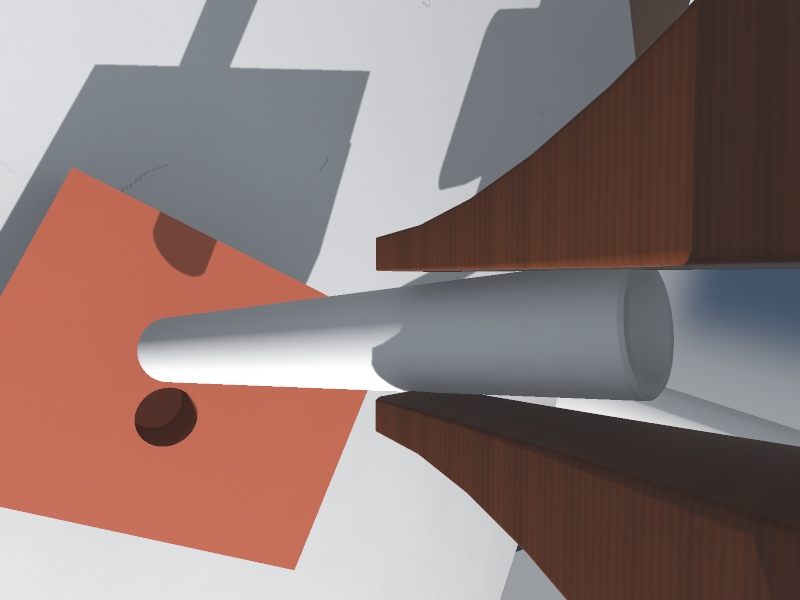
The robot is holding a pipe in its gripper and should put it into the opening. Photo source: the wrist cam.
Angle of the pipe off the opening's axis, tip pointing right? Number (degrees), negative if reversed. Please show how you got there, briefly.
Tip at [169, 349]
50 mm back along its center line: [372, 340]
If it were straight, that would be at [258, 406]
The difference has a component of 122.5 px right
At about 8.94 px/mm, that's 122.5 / 8.94 = 13.7 mm
Its back end leans asin(13.7 / 50) = 16° that way, so its tip points left
Final answer: -16
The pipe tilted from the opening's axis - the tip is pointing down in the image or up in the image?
Down
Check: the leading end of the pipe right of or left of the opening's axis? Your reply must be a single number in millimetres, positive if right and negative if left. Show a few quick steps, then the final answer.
Tip at [169, 349], opening at [166, 417]
Gap along the axis ≈ 11.2 mm
Pushed straight in, it lands at [159, 343]
Its miss has a component of 5.9 px left
Scale that way ≈ 5.67 px/mm
Offset = 5.9 / 5.67 = 1.0 mm
Final answer: -1.0
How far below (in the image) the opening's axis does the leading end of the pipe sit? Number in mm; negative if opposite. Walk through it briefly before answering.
Tip at [169, 349], opening at [166, 417]
Gap along the axis ≈ 11.2 mm
Pushed straight in, it lands at [159, 343]
Its miss has a component of 74.6 px up in the image
Scale that way ≈ 5.24 px/mm
Offset = 74.6 / 5.24 = 14.2 mm
Final answer: -14.2
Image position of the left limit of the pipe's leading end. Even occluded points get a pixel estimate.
[137, 351]
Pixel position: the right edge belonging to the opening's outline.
[197, 413]
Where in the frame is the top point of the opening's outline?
[166, 387]
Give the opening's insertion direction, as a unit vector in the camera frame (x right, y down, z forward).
[-0.52, -0.03, 0.85]
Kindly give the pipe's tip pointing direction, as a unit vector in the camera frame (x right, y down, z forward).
[-0.73, 0.08, 0.68]
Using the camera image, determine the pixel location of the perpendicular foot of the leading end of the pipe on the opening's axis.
[177, 430]
